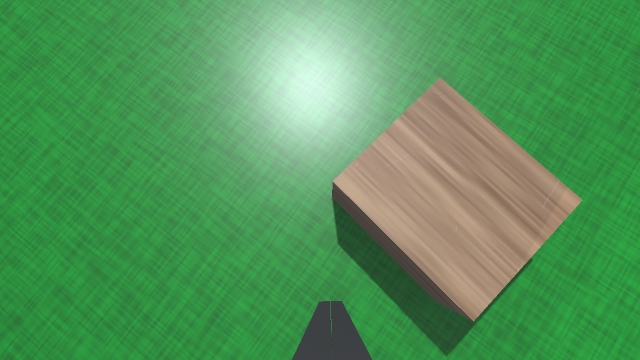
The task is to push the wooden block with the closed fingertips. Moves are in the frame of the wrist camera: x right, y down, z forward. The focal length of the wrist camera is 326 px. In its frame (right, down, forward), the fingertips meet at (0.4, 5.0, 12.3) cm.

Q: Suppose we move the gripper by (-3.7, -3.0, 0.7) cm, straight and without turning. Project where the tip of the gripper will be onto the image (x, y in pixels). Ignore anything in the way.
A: (237, 228)

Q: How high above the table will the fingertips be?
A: 3.3 cm

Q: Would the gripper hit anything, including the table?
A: No.

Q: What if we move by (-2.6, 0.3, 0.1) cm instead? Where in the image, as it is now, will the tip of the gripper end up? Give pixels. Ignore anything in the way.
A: (263, 316)
